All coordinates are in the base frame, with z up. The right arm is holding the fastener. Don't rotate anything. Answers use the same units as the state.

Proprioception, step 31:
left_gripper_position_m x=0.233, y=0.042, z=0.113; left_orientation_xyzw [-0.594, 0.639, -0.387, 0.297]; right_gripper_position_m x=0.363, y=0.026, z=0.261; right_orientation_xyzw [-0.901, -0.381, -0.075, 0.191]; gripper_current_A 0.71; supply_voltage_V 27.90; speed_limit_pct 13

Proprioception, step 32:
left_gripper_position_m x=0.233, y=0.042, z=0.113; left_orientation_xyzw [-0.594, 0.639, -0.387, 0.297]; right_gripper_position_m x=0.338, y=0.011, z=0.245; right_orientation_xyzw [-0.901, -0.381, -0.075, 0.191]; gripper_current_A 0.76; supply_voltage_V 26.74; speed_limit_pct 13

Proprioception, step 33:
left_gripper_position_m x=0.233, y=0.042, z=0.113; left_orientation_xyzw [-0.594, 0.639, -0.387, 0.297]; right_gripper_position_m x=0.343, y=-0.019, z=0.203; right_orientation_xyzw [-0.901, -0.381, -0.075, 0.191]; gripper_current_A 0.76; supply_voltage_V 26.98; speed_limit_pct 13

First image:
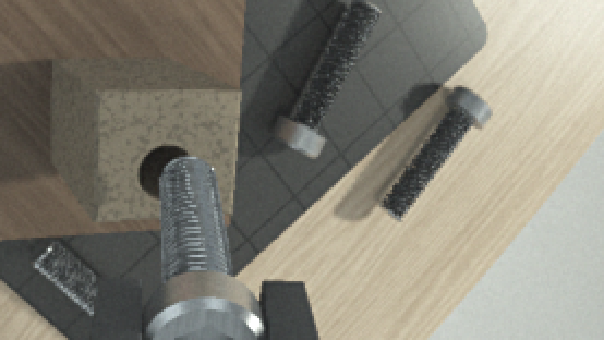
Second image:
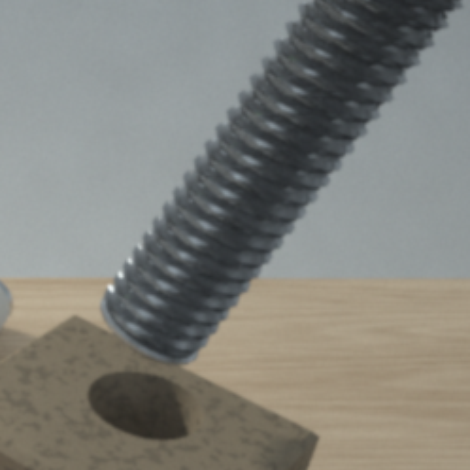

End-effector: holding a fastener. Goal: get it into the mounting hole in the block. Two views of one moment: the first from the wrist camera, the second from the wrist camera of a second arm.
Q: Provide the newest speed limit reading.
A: 13%
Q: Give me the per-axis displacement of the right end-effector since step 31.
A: x=-0.020, y=-0.045, z=-0.058
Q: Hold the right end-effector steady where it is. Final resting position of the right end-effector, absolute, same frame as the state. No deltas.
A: x=0.343, y=-0.019, z=0.203
